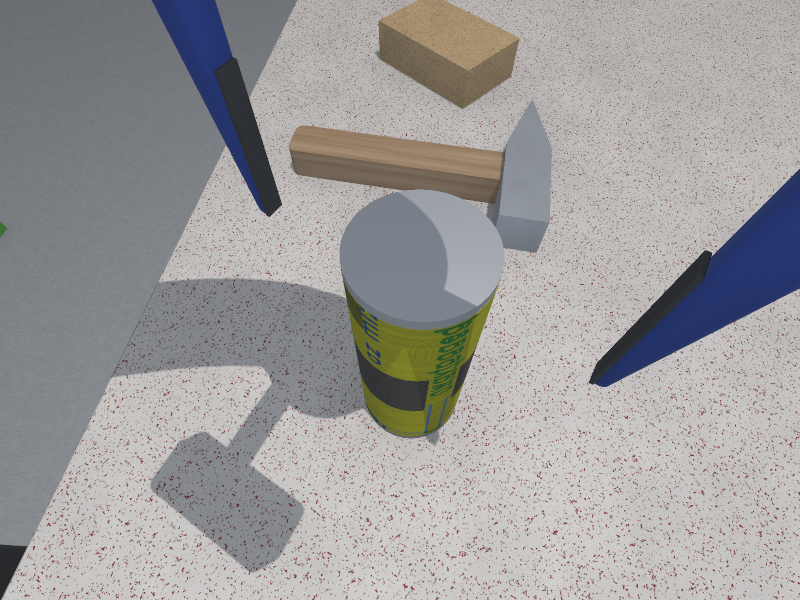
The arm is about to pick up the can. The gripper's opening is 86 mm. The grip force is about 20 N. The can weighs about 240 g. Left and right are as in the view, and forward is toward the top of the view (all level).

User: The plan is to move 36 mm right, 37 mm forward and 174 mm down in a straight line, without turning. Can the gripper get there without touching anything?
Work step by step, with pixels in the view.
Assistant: Path of the gripper's tip: [417, 283] to [463, 389]
Height above the table: 160 mm to -14 mm
After 68 mm, a finger hits the can at [345, 228].
Answer: No.
